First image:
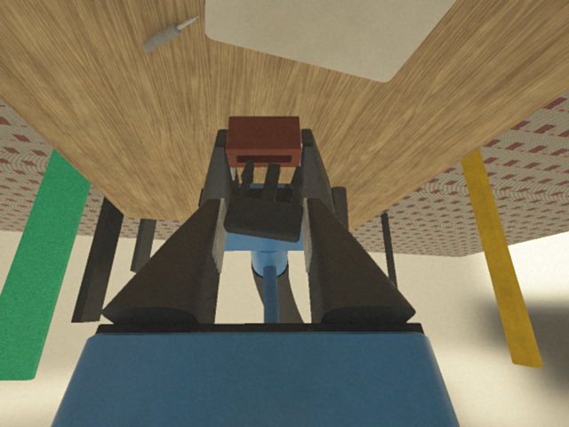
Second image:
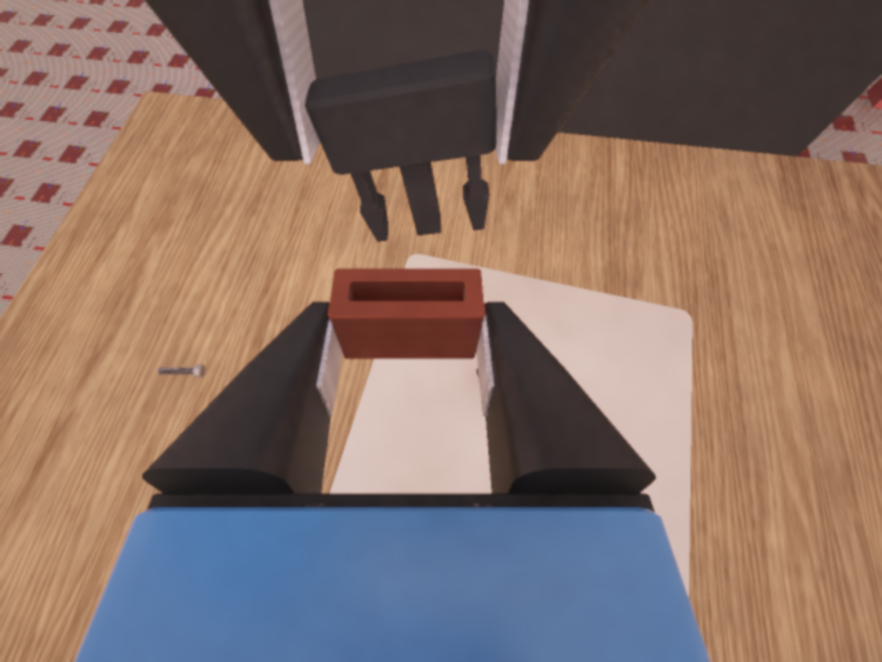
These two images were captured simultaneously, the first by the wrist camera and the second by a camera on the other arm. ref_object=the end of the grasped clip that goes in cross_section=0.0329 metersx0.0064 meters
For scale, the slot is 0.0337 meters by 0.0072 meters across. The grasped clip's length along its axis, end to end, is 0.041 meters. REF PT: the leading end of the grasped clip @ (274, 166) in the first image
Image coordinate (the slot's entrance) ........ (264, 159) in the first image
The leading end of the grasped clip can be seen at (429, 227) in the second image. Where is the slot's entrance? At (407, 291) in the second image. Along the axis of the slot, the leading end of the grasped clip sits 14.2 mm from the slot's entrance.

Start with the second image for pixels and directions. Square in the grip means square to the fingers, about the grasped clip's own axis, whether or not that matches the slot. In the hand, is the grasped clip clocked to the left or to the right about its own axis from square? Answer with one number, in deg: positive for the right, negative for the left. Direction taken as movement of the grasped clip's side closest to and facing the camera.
0
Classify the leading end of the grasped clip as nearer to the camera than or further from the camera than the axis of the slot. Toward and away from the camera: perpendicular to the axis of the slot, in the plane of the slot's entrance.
Further
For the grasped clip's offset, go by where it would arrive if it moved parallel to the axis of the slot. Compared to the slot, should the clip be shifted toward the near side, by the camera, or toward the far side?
Toward the near side, 11 mm.
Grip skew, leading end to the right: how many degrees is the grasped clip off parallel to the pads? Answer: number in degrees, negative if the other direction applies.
10
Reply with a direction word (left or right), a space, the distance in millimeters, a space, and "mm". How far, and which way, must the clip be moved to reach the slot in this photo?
left 7 mm
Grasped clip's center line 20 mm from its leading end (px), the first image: (268, 197)
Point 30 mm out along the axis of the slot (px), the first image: (263, 202)
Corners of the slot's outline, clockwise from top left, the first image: (235, 155), (292, 155), (291, 162), (237, 162)
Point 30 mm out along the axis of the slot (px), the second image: (401, 213)
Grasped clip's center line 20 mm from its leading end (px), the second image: (416, 166)
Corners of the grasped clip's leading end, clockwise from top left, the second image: (377, 225), (483, 211), (485, 229), (376, 242)
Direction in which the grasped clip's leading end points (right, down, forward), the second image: [0.17, 0.49, 0.85]
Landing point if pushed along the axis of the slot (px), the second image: (429, 260)
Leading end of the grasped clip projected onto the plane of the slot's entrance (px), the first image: (274, 146)
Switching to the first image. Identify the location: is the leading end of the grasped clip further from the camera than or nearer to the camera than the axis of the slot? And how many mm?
11 mm nearer
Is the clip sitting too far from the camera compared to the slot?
No
